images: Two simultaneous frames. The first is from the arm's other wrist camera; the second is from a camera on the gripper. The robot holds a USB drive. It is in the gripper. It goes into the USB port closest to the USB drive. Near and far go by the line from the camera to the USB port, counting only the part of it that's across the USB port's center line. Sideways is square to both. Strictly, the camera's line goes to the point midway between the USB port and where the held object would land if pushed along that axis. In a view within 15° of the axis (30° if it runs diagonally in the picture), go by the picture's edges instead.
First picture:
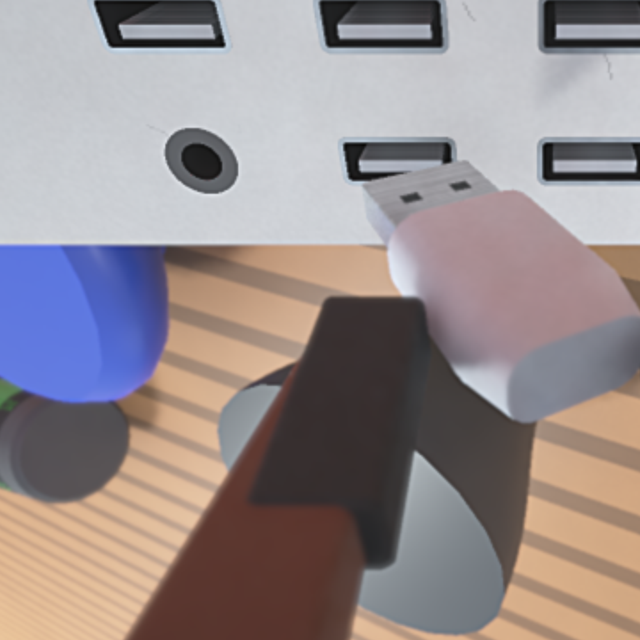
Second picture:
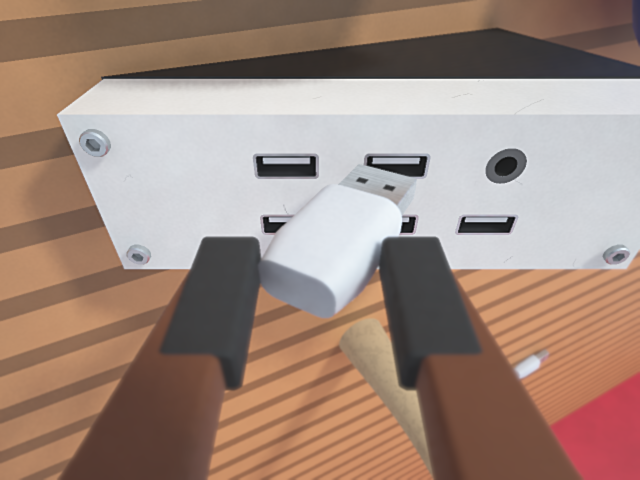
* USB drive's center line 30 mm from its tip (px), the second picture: (307, 275)
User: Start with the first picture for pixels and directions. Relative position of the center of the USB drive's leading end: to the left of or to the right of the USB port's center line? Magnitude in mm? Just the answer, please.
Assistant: right, 3 mm
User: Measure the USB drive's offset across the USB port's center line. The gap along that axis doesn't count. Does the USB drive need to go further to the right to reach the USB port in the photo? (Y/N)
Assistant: N
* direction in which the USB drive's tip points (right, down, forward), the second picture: [0.49, -0.55, 0.68]
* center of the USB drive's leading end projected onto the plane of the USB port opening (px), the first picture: (424, 164)
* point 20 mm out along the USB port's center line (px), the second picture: (413, 225)
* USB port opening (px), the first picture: (398, 161)
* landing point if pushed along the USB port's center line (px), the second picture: (382, 165)
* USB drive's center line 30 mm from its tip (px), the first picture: (558, 345)
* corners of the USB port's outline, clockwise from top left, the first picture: (342, 142), (450, 142), (453, 180), (348, 180)
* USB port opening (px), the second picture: (396, 166)
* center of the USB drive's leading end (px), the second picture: (386, 180)
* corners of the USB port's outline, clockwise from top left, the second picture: (367, 155), (427, 155), (423, 176), (365, 176)
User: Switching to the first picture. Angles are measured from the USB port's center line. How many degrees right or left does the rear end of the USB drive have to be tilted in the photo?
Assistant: 27° left.
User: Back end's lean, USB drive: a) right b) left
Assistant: a
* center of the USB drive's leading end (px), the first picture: (417, 189)
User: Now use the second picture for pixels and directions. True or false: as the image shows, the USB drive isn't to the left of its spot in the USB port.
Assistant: False
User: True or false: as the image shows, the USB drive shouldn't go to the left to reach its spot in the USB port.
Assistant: True
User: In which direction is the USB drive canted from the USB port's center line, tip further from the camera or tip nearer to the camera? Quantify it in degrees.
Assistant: further, 11 deg
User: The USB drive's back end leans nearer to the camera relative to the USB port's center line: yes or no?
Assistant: yes
